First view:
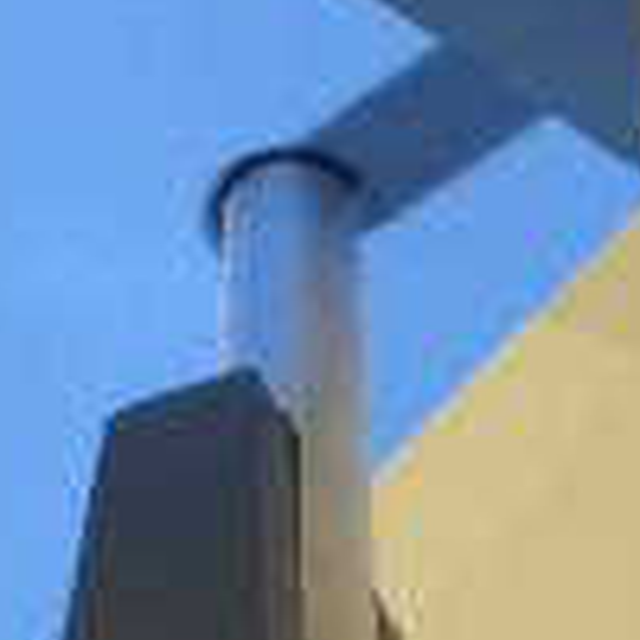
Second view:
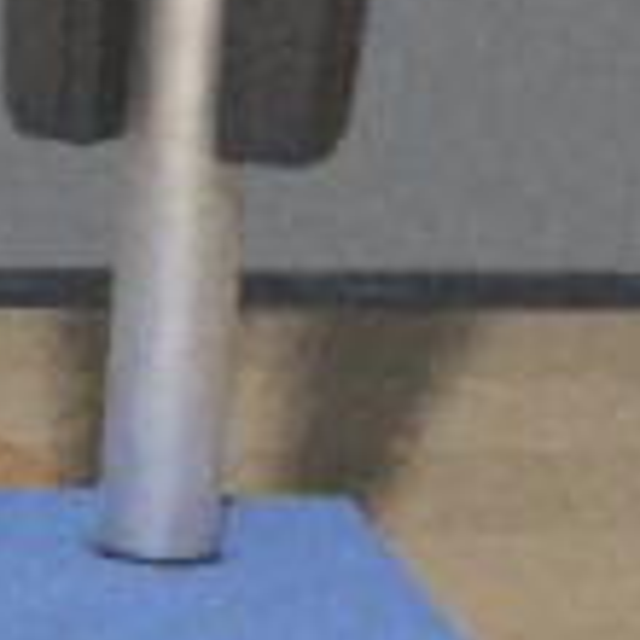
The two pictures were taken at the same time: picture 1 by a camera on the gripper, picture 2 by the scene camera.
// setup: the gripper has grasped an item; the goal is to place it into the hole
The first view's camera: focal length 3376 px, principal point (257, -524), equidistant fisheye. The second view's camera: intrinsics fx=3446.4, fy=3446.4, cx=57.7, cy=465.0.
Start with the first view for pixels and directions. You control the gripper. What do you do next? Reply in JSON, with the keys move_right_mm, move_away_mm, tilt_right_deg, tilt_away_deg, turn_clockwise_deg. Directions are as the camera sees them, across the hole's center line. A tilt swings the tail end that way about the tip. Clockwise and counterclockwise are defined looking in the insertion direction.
{"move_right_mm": -0.1, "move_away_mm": -0.1, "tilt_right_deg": 0, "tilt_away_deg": 0, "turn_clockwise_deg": 0}
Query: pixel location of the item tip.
(290, 218)
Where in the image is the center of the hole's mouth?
(289, 216)
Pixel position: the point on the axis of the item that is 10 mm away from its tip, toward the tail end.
(292, 323)
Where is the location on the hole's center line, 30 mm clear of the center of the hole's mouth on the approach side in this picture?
(294, 560)
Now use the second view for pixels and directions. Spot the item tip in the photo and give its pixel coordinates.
(157, 542)
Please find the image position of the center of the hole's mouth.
(155, 545)
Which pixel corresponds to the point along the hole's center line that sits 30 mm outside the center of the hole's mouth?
(191, 62)
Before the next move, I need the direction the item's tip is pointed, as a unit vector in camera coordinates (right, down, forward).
[-0.06, 0.97, 0.23]
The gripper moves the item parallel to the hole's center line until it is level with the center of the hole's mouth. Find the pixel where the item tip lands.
(157, 545)
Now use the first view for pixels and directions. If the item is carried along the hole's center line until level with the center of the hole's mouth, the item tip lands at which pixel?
(290, 217)
